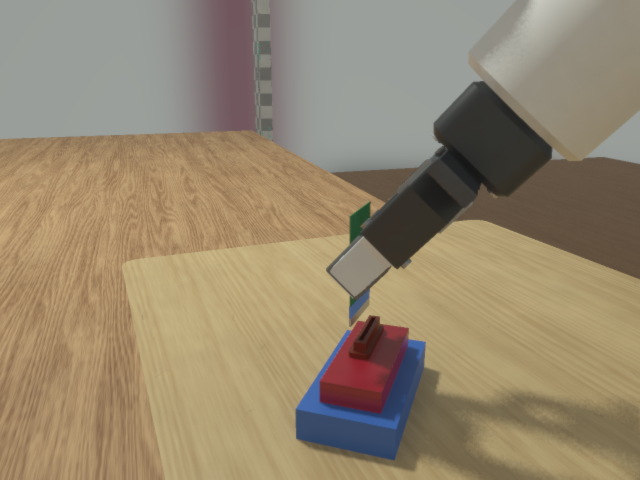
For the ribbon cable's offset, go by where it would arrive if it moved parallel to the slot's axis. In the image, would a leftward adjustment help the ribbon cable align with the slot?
No

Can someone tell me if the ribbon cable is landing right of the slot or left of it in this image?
It's landing left of it.

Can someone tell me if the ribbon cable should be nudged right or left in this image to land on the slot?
It should be nudged right.

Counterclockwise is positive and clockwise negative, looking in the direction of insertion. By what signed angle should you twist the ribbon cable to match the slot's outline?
+6°

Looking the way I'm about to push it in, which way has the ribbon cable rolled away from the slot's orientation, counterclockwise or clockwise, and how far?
Clockwise, 6°.

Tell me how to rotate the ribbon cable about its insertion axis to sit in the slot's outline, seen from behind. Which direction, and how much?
Counterclockwise, 6 degrees

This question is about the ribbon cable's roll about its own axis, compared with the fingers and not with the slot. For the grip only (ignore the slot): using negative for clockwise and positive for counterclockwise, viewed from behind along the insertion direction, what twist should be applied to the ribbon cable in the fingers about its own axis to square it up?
6°

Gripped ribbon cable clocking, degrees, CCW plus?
-6°

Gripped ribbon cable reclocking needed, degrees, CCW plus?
+6°

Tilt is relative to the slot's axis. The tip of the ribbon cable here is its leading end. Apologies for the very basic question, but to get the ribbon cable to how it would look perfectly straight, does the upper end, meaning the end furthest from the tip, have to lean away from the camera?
Yes
